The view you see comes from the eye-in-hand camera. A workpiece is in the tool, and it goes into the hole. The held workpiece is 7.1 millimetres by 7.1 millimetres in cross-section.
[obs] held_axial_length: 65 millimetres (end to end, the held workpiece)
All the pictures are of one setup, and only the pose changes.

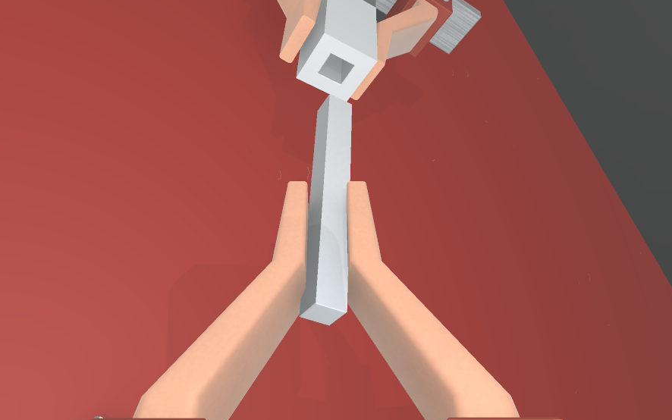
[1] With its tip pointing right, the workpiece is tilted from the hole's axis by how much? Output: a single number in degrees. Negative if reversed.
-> 0

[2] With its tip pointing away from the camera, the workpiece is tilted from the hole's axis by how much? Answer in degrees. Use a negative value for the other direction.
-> 0

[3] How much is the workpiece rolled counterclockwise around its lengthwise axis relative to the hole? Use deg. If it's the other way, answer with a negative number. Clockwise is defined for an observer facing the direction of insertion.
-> 0

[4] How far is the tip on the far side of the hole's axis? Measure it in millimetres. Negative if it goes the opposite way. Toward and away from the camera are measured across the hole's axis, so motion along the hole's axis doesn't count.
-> 0.3
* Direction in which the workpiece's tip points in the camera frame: [0.04, -0.78, 0.63]

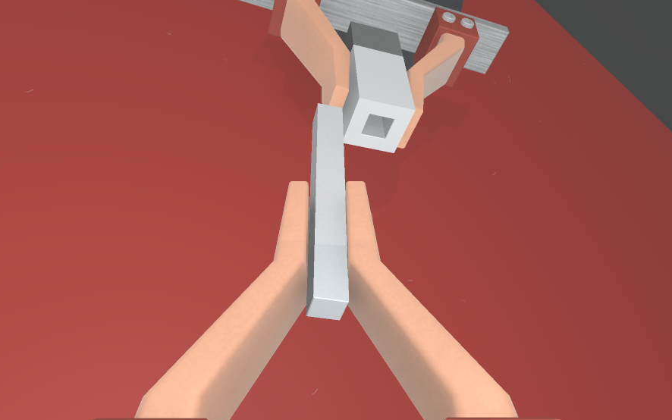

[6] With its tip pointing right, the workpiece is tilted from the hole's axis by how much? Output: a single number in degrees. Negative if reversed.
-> 1

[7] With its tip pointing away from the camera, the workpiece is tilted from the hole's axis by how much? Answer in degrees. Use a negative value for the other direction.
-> 2

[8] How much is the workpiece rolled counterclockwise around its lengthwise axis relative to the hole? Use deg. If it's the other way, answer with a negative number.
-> 2

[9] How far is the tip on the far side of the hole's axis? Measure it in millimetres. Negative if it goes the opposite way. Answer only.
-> -13.0
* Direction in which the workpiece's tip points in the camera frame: [0.00, -0.72, 0.69]

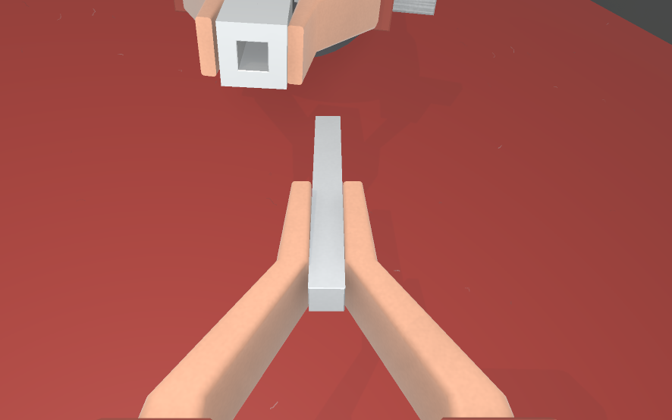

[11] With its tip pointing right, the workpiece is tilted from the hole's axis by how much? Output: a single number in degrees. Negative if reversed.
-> 1

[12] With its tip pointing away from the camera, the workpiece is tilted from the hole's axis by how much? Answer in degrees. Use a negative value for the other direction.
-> 1

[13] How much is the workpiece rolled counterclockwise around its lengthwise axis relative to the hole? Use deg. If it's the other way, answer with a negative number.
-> 3

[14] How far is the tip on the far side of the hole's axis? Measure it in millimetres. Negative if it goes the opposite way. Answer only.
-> 18.0
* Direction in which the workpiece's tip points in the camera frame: [0.00, -0.65, 0.76]

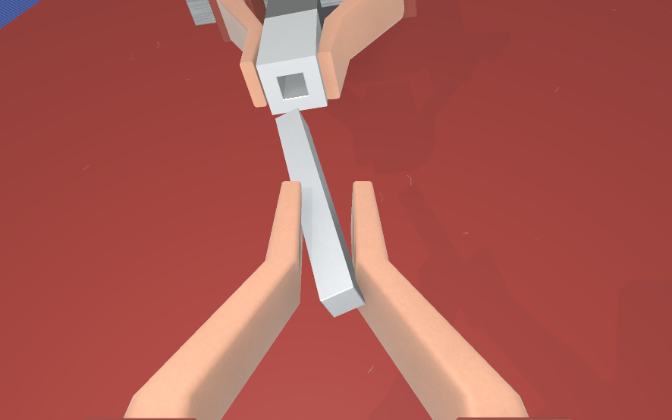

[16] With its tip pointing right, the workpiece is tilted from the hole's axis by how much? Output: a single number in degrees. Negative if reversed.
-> -12

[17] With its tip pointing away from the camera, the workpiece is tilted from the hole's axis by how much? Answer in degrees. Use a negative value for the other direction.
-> 4

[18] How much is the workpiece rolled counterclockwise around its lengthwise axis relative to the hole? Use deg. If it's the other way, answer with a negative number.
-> 12

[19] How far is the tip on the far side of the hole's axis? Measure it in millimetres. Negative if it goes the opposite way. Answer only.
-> 1.5
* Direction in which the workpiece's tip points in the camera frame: [-0.21, -0.68, 0.71]

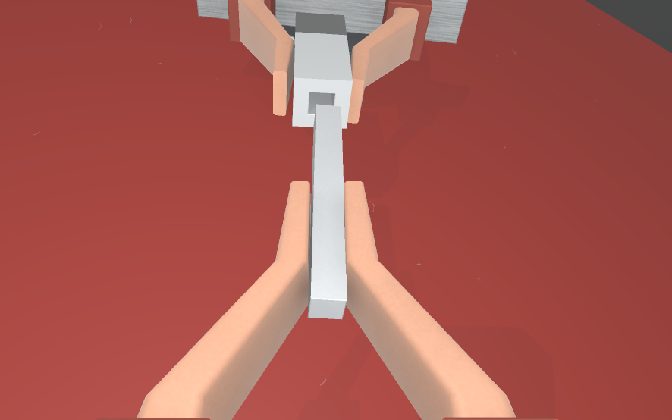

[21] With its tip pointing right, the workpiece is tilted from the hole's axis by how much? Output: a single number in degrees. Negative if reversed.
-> 2

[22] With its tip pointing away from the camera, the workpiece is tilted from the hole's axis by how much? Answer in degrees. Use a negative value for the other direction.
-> -1

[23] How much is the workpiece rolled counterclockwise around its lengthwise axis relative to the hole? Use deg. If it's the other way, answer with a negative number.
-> -2

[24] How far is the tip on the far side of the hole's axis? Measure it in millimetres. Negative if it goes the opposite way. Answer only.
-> -7.3
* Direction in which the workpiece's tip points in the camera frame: [0.00, -0.72, 0.69]

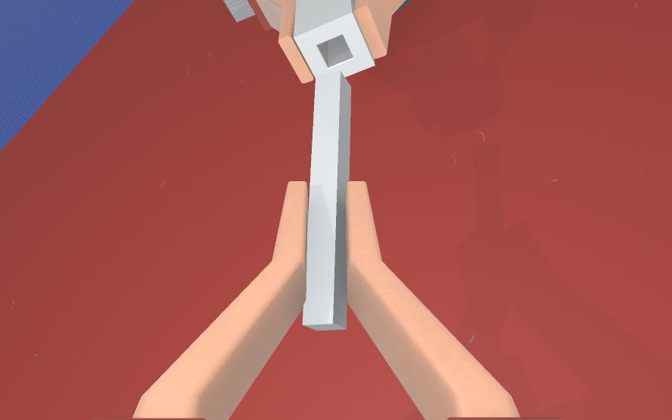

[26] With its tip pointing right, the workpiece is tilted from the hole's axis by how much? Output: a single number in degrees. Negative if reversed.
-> 3

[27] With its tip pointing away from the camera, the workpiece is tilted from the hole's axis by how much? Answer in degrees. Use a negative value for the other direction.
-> -20

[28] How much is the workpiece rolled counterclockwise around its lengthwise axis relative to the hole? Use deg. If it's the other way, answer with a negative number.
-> 0

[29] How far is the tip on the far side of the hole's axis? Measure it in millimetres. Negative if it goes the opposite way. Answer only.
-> -1.8
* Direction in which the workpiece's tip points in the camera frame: [0.03, -0.92, 0.39]

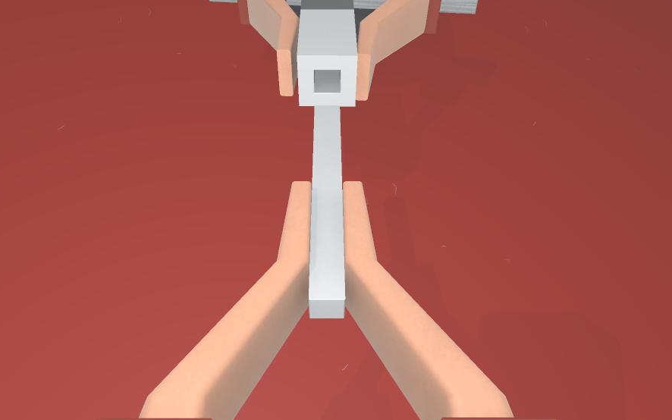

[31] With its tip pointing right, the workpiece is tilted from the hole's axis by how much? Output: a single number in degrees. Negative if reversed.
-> 0

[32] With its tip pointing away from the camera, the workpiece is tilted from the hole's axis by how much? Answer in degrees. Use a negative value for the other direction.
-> 0

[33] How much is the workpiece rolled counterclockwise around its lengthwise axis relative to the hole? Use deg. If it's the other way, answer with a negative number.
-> 0

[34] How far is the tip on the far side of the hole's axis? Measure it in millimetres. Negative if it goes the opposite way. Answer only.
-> 0.0
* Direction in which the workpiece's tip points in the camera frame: [0.00, -0.72, 0.69]

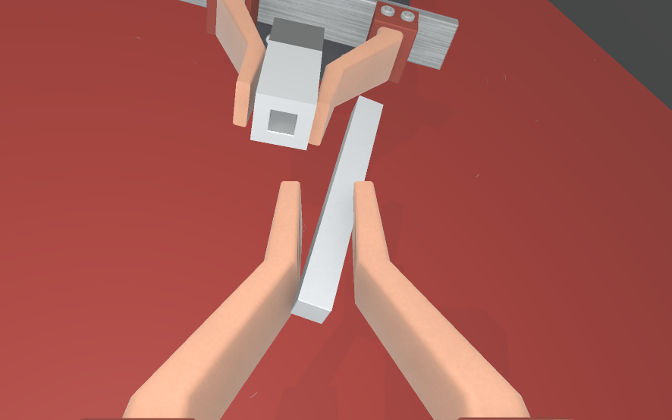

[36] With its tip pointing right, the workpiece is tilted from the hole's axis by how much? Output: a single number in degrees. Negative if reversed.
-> 10

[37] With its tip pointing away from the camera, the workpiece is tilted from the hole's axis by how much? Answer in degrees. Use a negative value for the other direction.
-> -5

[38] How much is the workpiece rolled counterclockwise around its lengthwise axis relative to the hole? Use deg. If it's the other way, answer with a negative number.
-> -5

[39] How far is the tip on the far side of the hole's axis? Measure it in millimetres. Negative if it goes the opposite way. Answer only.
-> -12.7
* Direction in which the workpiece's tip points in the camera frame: [0.22, -0.76, 0.61]
